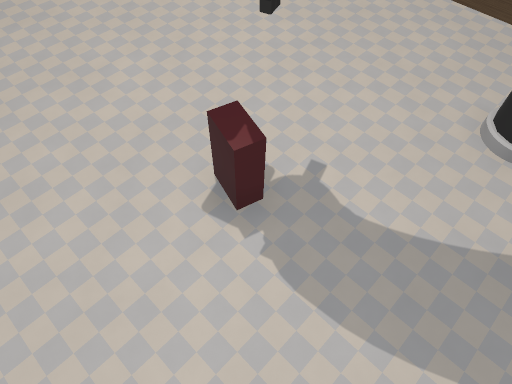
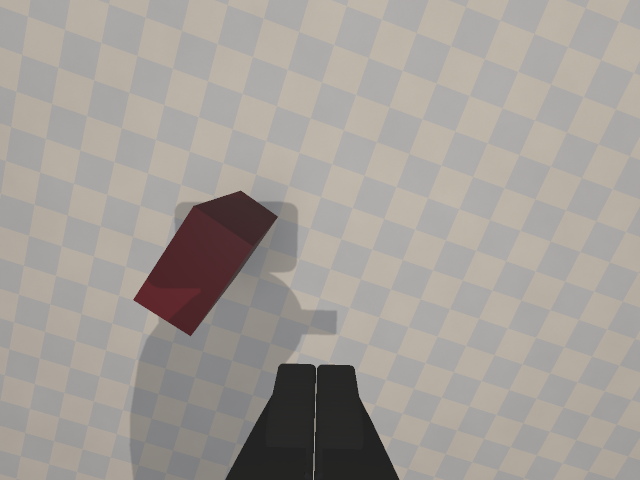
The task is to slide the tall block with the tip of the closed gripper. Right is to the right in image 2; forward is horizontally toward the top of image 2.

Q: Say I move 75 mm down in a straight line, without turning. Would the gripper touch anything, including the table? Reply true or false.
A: false
